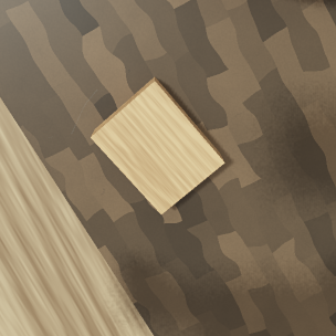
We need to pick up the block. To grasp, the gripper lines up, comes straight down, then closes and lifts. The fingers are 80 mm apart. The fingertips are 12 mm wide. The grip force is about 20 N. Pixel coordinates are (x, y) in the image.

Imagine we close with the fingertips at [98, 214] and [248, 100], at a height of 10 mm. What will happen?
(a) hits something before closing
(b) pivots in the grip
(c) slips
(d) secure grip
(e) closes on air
d
